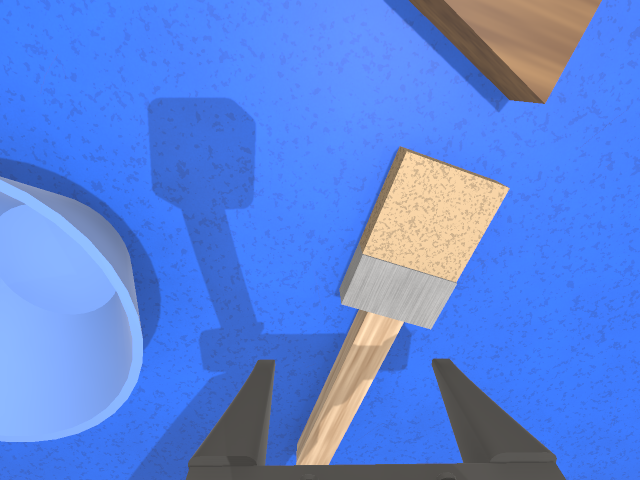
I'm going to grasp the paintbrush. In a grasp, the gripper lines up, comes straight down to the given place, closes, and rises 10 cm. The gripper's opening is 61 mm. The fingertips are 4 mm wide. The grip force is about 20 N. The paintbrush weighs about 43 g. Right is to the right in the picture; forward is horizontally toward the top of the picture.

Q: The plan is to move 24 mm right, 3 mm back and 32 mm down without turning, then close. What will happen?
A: It's held firmly, and lifts cleanly.
